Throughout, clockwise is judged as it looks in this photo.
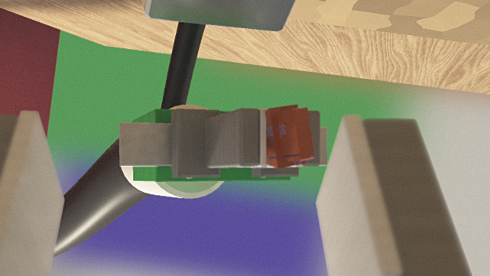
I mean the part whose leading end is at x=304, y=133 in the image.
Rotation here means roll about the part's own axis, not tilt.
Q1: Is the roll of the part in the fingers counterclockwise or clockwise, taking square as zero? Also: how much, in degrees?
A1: 9° counterclockwise
